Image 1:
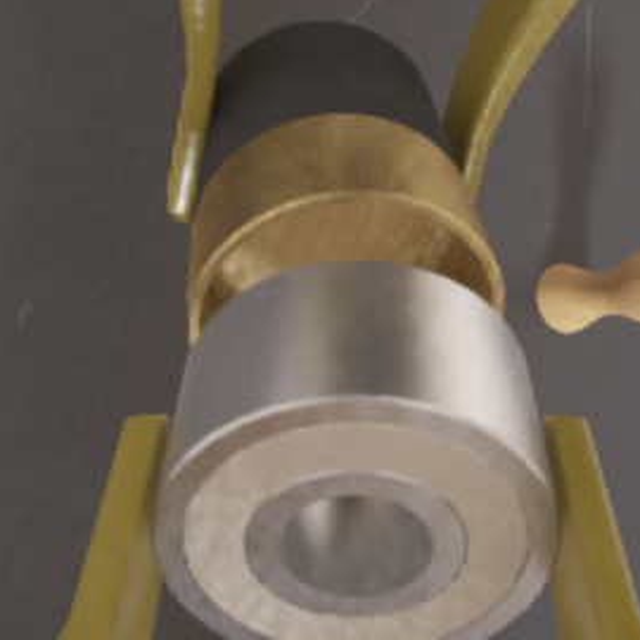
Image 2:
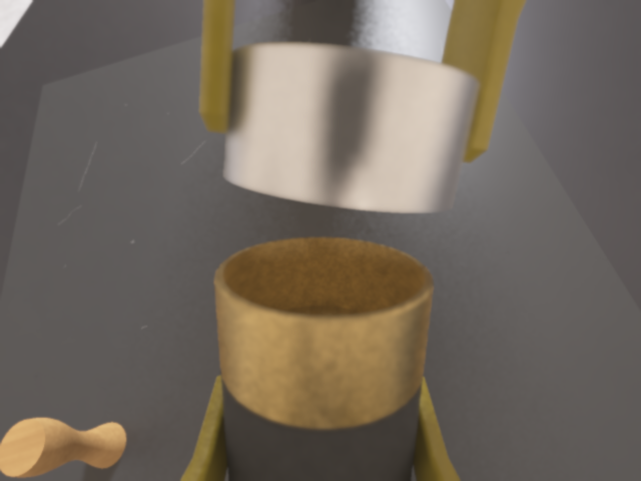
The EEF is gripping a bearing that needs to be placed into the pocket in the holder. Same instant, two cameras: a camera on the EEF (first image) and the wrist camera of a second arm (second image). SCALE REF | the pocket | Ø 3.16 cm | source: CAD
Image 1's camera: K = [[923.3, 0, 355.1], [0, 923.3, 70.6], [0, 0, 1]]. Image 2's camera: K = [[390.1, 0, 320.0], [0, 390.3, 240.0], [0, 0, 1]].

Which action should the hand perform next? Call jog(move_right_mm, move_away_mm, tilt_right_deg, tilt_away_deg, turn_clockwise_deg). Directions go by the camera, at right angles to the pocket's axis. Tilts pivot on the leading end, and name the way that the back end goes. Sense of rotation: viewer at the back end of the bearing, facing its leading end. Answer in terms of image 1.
jog(0.3, 4.1, 6, 0, 0)
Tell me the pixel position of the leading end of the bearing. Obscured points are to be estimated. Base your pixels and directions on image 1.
(356,397)
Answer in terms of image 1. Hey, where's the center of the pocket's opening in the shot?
(348,327)
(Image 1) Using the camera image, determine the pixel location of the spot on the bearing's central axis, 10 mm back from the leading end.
(356,492)
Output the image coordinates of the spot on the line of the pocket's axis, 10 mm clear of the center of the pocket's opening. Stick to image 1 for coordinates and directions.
(359,399)
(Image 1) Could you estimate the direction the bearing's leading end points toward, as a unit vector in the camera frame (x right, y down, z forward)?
[0.00, -0.45, 0.89]
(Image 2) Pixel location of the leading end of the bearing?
(338,186)
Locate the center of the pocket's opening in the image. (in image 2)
(323,267)
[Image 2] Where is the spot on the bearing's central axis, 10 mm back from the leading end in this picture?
(348,112)
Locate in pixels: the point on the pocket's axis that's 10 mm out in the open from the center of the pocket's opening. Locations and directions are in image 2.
(325,206)
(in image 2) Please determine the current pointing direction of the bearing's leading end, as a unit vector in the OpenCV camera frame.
[-0.12, 0.96, 0.27]
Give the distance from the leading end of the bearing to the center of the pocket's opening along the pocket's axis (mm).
13.8 mm
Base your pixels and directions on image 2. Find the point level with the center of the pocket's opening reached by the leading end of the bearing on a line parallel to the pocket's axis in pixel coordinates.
(335,277)
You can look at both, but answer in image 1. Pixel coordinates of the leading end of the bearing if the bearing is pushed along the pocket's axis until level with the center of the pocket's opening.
(341,297)
